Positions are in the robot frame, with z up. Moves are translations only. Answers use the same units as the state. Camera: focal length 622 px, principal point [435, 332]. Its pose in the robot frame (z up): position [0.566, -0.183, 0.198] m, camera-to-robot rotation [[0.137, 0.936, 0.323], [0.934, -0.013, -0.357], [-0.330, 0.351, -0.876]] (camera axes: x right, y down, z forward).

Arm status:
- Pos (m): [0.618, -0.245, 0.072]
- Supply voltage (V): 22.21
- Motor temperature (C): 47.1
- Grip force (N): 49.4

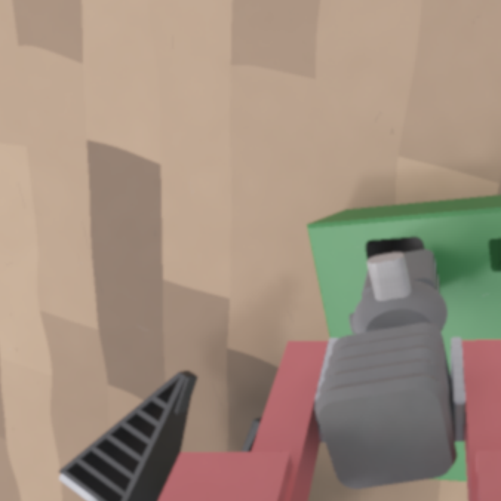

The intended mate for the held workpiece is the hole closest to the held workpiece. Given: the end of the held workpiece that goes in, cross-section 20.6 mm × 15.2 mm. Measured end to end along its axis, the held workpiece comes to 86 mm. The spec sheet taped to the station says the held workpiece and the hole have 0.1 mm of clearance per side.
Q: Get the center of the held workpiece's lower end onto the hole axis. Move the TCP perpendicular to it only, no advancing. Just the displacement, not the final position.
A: [-0.003, -0.005, 0.000]
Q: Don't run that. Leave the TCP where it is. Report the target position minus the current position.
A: [0.000, 0.000, 0.000]
